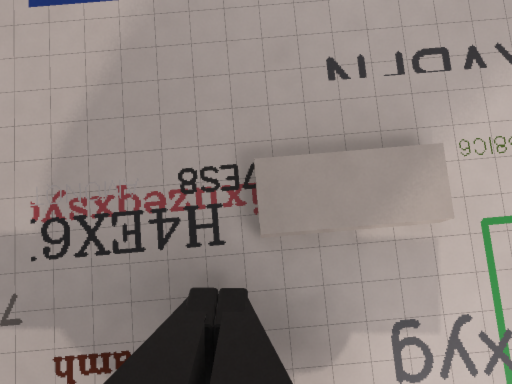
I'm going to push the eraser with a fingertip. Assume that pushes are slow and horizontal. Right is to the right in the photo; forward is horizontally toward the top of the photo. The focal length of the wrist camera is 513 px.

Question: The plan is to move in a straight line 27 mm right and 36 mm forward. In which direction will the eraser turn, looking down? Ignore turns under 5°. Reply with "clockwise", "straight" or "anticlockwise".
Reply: clockwise

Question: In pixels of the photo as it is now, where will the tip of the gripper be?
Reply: [317, 187]

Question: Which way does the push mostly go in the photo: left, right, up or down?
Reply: up

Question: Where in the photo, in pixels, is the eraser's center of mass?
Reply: [349, 191]

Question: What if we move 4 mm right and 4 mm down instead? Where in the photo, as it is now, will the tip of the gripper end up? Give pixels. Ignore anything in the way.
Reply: [235, 322]

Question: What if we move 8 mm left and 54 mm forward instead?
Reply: [194, 126]
